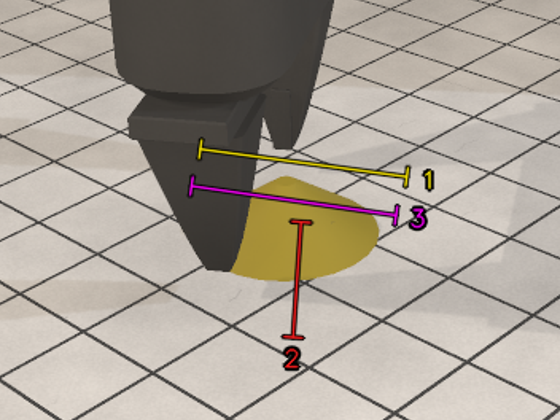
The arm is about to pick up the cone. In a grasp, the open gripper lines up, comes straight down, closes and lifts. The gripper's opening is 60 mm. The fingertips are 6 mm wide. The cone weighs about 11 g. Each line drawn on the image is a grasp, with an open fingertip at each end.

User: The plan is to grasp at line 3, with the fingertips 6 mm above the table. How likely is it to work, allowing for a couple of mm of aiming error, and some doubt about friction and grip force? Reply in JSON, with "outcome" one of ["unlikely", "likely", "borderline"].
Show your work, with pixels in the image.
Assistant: Open fingertips: [191, 186] and [396, 215]
Way in: clear.
The fingers overlap it by 9 mm from their tips.
They meet a corner or a slope.
That's too steep for friction to hold.
Answer: {"outcome": "unlikely"}
